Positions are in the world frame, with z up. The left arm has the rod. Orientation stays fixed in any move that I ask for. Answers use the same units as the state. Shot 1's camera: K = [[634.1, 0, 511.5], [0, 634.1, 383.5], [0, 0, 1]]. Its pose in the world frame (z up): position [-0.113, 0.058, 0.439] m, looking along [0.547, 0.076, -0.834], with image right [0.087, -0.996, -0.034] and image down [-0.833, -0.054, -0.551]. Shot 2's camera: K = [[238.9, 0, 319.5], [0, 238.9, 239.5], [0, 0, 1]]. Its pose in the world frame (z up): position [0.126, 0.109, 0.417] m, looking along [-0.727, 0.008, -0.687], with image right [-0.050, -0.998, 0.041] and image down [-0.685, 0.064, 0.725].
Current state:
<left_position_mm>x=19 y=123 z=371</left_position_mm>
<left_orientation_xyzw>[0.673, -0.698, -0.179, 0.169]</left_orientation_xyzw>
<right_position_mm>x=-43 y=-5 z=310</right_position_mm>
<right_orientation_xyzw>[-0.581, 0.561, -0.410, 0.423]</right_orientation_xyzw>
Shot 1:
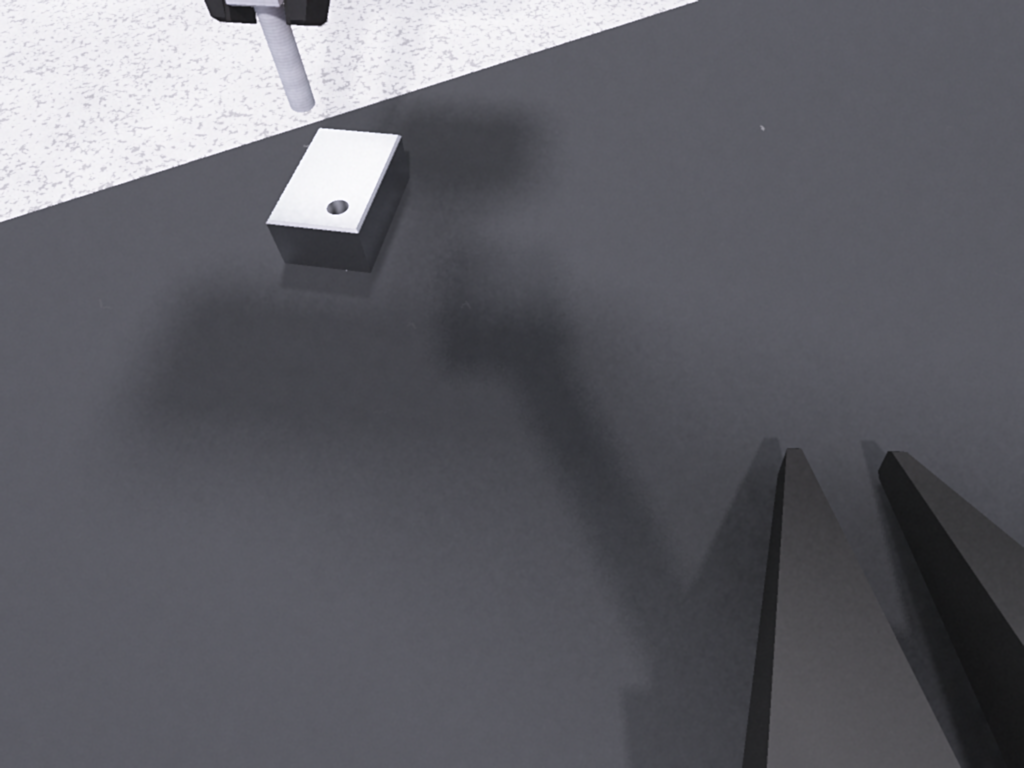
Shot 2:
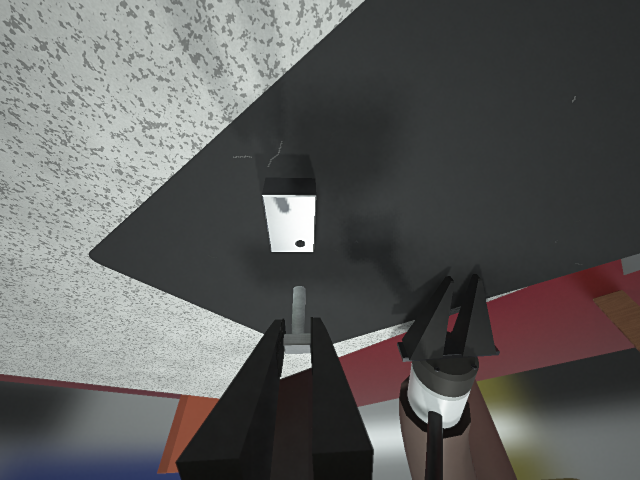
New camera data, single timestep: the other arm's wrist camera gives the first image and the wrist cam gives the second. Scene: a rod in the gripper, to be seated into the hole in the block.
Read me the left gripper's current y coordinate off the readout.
123
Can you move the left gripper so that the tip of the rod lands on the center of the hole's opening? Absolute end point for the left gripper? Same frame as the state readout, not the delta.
x=19 y=123 z=340
